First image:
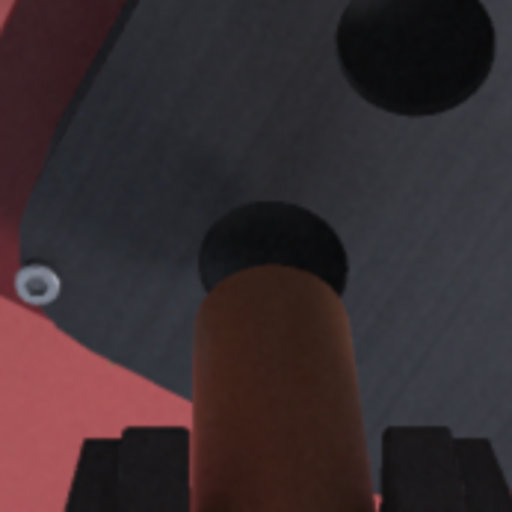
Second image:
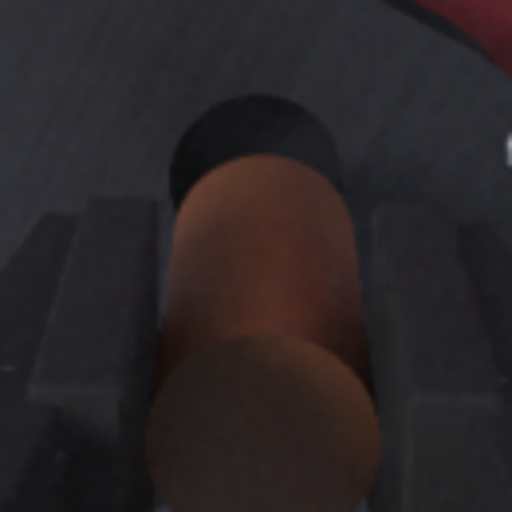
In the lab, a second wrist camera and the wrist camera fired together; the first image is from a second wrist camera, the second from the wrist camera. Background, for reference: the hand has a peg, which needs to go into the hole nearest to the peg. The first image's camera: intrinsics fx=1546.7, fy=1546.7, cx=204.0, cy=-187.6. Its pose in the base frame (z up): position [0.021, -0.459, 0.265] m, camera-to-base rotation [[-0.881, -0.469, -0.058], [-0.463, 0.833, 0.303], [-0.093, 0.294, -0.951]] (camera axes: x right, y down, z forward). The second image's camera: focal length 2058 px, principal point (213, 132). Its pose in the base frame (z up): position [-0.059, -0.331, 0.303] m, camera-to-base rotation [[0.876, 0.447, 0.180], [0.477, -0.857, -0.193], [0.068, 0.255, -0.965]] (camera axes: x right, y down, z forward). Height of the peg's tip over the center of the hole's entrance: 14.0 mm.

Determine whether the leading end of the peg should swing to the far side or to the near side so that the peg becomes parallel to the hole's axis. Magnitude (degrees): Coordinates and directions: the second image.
2° to the near side
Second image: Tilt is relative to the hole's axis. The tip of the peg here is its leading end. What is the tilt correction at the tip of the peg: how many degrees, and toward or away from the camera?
2° toward the camera
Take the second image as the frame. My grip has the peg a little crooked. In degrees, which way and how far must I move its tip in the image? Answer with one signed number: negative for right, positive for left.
5°
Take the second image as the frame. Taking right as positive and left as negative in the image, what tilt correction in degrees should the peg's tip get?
-5°
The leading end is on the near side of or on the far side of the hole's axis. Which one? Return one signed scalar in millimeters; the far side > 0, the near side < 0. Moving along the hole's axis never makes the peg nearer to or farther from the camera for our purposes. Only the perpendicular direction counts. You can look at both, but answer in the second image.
1.4
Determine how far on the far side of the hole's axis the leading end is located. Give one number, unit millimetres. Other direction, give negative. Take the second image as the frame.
1.4
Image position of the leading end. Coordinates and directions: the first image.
(271, 333)
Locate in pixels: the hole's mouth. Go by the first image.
(273, 267)
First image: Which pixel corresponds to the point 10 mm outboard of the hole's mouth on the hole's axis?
(268, 322)
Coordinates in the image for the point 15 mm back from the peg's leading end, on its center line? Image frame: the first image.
(278, 435)
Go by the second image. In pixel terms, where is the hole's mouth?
(256, 179)
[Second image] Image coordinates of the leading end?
(263, 242)
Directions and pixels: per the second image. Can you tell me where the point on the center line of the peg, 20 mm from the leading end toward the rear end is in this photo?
(263, 319)
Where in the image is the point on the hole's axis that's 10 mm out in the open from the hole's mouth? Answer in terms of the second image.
(266, 210)
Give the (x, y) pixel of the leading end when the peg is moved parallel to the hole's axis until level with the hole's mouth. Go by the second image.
(250, 196)
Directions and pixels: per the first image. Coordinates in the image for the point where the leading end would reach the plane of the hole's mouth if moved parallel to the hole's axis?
(278, 254)
